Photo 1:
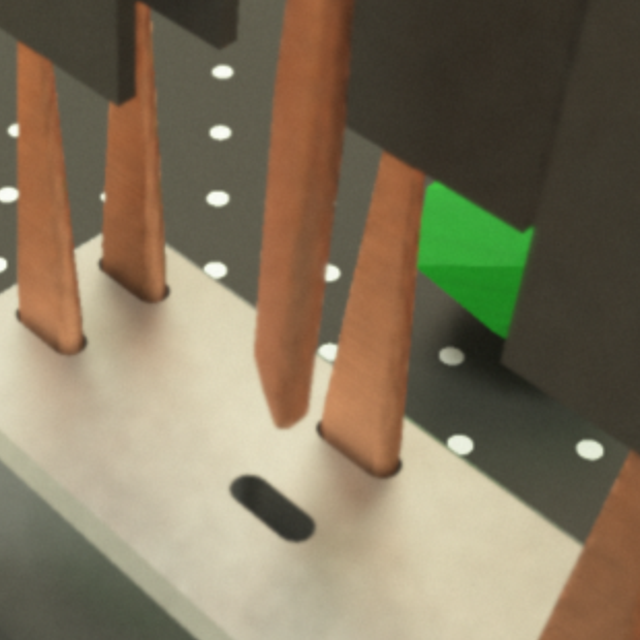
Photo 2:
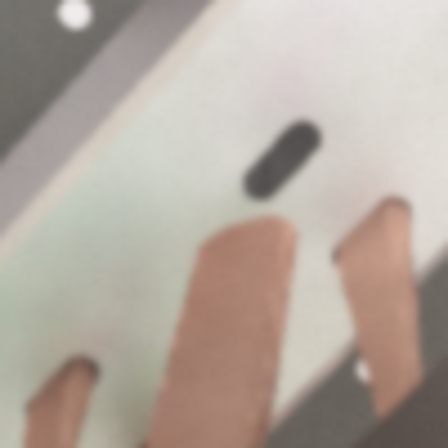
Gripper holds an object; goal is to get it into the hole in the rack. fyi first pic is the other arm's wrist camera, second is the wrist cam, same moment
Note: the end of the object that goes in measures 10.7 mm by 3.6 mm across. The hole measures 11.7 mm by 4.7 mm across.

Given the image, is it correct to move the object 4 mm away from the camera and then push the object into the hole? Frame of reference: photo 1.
Not yet. Swing the object's rear end 5° away from the camera, pivoting on its leading end. Roll it 30° counterclockwise, as seen from its rear end. Then make that move, and guide it straight in.
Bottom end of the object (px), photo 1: (278, 405)
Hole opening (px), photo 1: (272, 507)
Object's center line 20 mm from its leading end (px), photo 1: (292, 270)
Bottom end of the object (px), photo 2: (251, 228)
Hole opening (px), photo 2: (282, 160)
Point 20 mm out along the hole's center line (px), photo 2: (285, 229)
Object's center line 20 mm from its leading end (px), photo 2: (233, 314)
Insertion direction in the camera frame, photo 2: [-0.02, -0.38, 0.93]
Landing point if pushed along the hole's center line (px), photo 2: (250, 157)
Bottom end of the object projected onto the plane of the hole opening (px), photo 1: (265, 531)
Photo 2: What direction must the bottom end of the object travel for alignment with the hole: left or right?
Right
